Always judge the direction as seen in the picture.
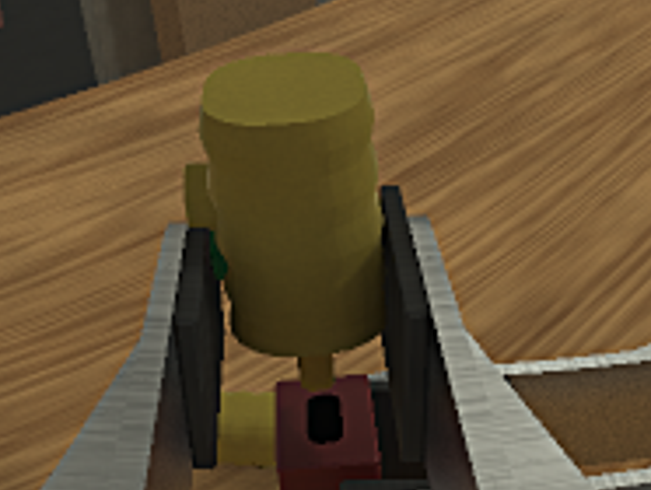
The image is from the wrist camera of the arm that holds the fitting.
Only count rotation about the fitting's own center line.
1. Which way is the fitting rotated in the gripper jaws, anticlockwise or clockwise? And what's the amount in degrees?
0.0 degrees
